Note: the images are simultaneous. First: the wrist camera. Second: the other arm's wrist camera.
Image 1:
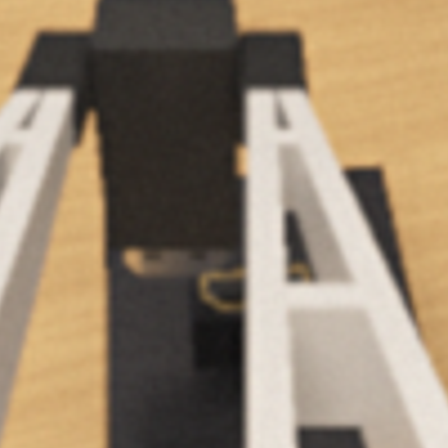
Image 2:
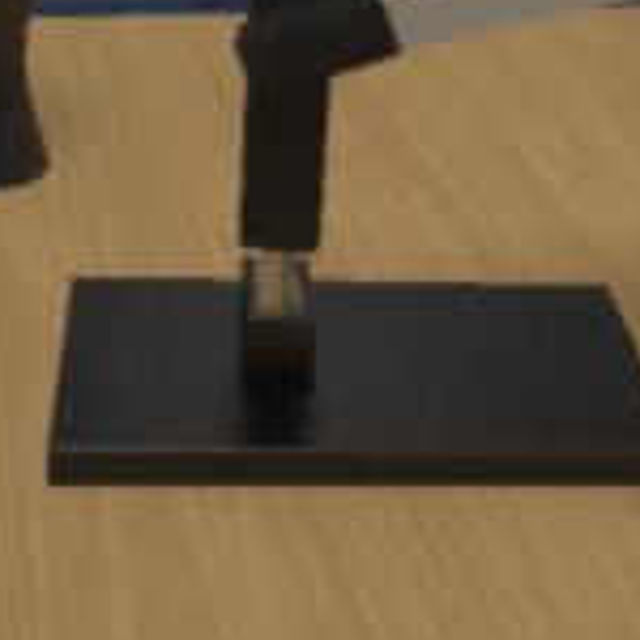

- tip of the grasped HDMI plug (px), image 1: (176, 261)
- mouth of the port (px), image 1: (256, 288)
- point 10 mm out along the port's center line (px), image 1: (256, 245)
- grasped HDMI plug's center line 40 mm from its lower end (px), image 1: (166, 61)
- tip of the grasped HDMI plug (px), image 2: (278, 284)
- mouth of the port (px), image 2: (278, 288)
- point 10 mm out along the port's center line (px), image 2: (281, 223)
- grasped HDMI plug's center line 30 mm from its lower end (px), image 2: (290, 71)
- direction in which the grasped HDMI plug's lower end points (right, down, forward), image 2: [-0.07, 0.94, 0.34]
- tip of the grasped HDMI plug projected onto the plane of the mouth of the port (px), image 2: (275, 328)
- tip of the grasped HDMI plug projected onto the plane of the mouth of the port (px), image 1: (178, 289)
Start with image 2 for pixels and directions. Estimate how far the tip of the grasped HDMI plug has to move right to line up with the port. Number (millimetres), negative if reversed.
0
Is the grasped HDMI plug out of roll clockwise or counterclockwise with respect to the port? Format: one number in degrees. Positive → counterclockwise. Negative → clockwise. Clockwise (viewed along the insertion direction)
-5
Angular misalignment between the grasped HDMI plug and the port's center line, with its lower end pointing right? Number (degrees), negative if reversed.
0
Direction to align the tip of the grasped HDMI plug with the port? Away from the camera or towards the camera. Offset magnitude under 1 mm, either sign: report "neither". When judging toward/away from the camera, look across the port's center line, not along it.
away
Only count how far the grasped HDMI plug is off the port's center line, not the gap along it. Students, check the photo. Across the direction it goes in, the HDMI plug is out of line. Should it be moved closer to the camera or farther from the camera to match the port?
Farther
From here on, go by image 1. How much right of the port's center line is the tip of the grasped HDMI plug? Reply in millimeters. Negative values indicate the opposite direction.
-11
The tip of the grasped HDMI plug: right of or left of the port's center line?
left
